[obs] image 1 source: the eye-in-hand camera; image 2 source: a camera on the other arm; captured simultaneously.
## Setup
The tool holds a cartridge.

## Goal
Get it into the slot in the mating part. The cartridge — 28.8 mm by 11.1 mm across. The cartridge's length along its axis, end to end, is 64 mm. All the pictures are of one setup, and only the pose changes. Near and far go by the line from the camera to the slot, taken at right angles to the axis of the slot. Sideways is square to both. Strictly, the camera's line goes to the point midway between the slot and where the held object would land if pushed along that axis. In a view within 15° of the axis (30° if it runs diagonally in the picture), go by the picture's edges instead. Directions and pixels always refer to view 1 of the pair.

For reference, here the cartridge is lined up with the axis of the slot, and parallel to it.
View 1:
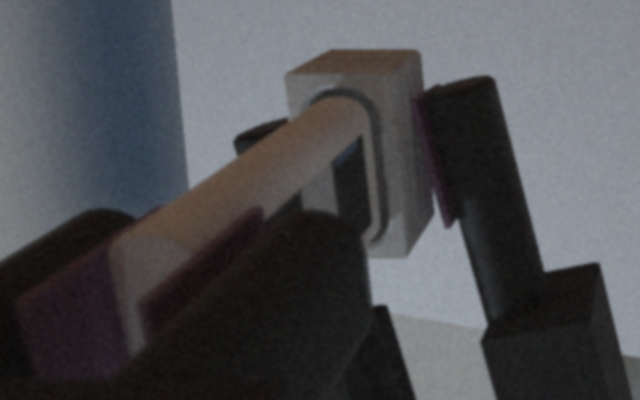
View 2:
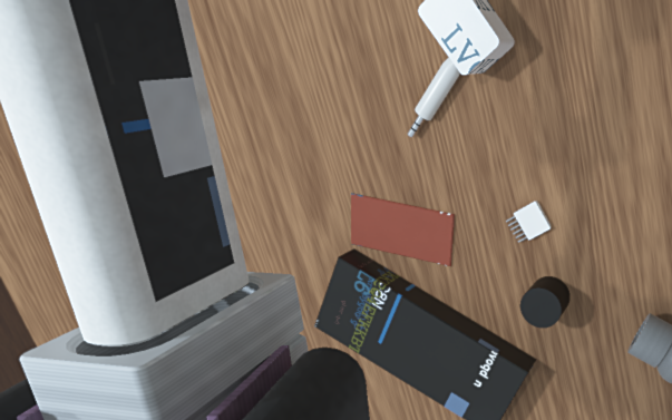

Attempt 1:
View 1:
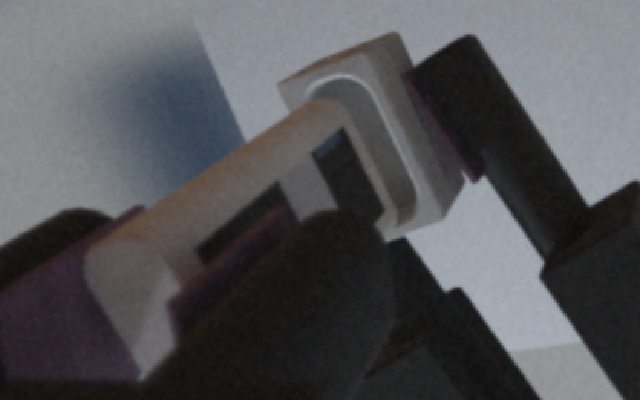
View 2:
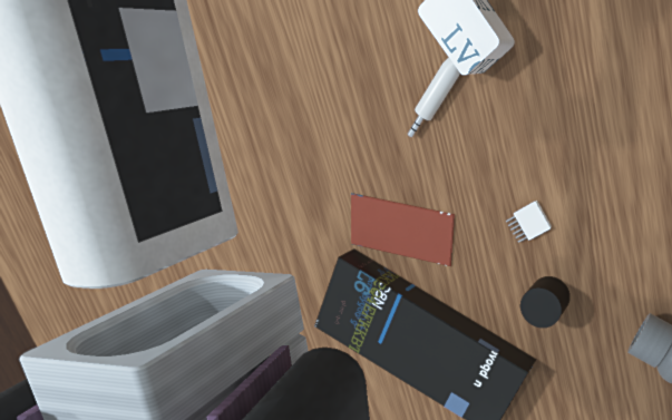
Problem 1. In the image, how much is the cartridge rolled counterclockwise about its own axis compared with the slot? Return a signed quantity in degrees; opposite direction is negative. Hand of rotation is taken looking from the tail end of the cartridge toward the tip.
0
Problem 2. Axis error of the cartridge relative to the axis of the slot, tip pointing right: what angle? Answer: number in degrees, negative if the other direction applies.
0
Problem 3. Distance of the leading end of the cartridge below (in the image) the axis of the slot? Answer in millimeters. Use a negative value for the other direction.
0.1
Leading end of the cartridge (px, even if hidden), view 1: (347, 169)

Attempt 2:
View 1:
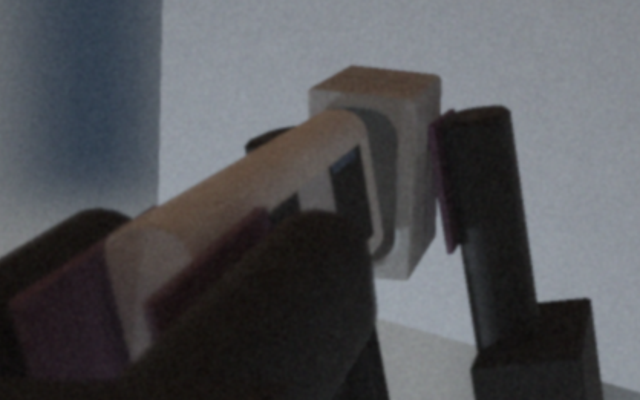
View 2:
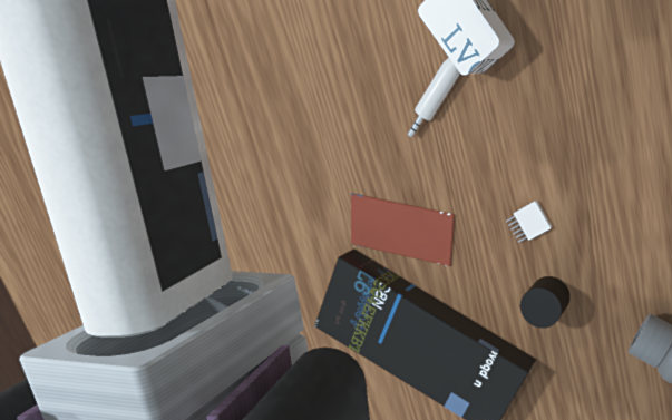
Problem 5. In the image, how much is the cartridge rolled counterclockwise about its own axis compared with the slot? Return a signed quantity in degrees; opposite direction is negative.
10
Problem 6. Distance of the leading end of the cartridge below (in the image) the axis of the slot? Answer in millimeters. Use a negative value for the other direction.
-1.3
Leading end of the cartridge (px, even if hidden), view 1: (346, 183)

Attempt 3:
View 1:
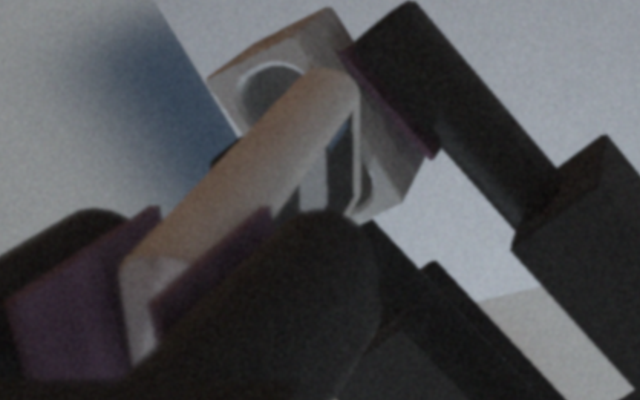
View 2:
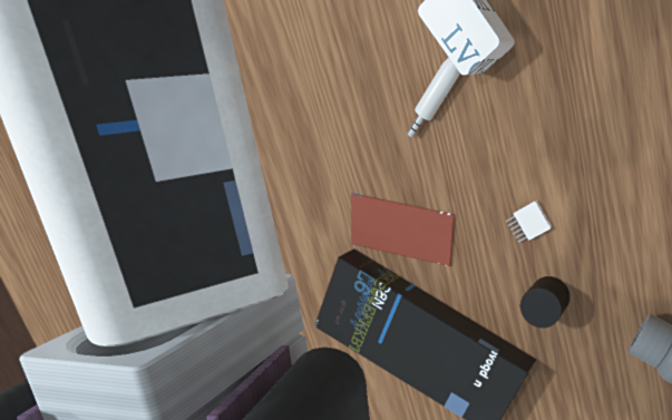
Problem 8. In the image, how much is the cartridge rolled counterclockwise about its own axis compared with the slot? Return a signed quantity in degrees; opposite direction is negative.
-33
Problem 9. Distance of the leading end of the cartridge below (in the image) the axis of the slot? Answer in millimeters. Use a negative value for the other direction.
-1.0
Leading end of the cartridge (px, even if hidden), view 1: (330, 140)

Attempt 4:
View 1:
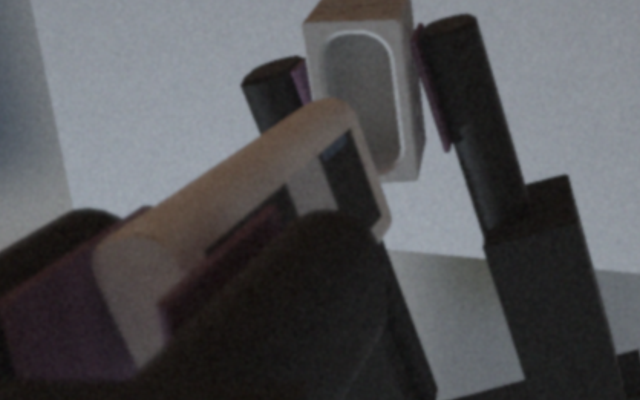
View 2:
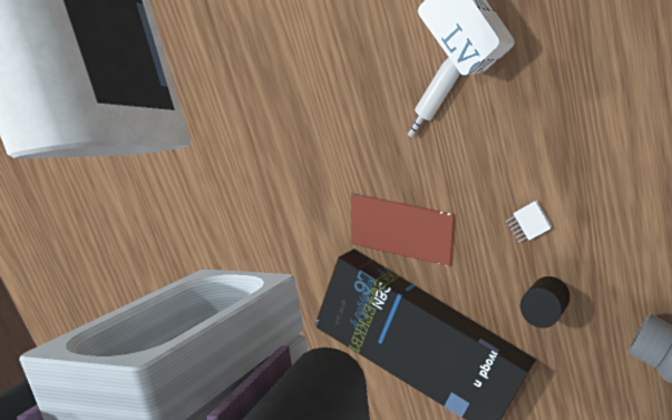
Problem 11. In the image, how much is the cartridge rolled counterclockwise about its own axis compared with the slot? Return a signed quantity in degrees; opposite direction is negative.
13
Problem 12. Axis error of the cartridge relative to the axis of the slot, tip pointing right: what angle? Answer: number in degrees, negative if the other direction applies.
11
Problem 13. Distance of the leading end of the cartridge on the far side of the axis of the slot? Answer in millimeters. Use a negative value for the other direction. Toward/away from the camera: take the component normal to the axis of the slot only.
3.1
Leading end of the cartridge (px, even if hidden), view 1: (347, 170)

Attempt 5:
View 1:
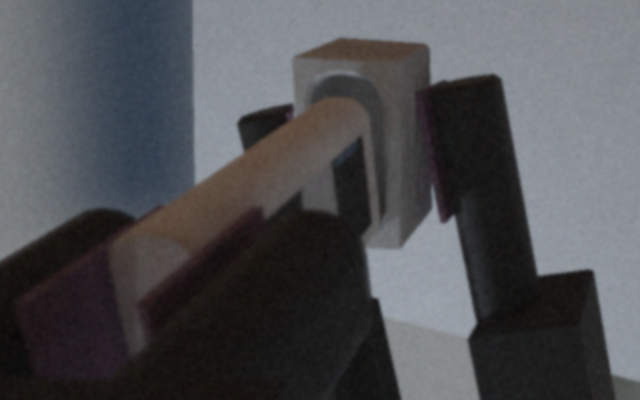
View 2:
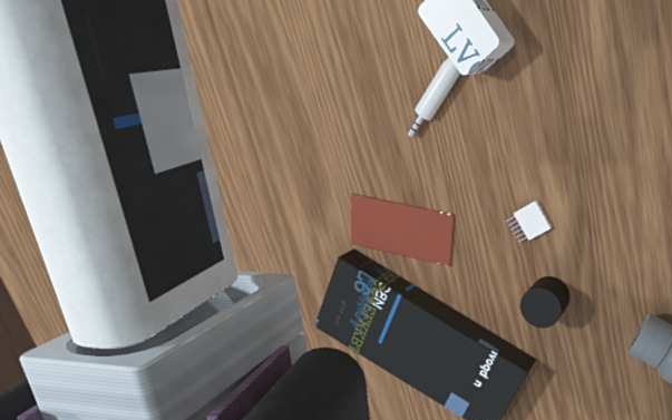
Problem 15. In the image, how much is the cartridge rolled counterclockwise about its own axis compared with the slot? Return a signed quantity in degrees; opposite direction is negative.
3
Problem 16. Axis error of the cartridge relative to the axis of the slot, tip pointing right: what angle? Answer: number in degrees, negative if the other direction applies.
-2
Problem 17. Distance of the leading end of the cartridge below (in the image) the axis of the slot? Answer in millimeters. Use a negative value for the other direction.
2.3
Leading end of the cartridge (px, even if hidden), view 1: (346, 170)
